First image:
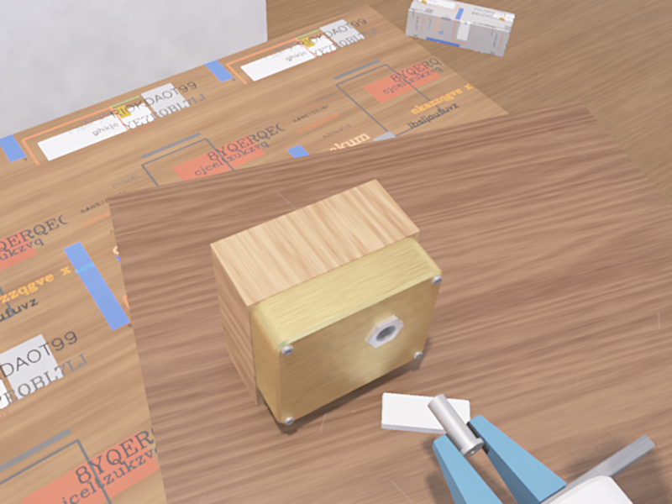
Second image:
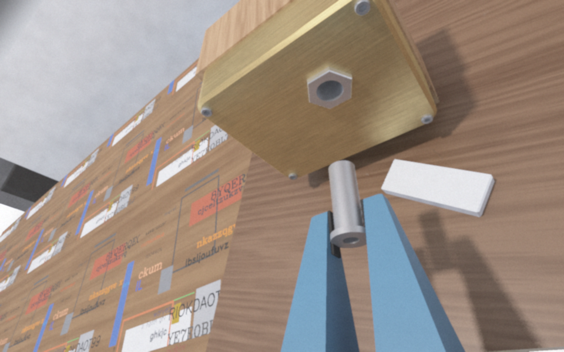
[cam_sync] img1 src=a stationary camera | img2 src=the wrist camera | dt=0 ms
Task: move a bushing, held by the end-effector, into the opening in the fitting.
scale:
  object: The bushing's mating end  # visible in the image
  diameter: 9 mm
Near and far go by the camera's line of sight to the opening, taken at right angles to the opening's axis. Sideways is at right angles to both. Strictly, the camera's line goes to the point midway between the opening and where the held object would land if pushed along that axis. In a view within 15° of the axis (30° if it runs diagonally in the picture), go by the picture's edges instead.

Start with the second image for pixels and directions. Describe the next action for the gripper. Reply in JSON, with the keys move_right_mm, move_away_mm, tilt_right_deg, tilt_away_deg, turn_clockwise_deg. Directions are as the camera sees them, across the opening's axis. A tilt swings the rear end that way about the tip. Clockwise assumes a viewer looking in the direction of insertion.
{"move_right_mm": -0.7, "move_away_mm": -0.2, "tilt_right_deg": 0, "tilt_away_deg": 0, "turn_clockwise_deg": 0}
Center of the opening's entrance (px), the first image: (385, 333)
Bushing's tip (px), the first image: (435, 400)
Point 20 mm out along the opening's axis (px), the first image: (409, 366)
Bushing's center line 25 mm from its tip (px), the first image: (470, 447)
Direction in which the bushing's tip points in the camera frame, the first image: [-0.51, -0.68, 0.53]
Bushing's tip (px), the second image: (341, 168)
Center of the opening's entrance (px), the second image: (329, 91)
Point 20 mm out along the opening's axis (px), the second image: (334, 126)
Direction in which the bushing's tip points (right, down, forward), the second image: [0.00, -0.82, 0.57]
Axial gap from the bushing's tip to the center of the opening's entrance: 39.8 mm
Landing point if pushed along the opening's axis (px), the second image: (331, 91)
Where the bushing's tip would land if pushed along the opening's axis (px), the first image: (386, 333)
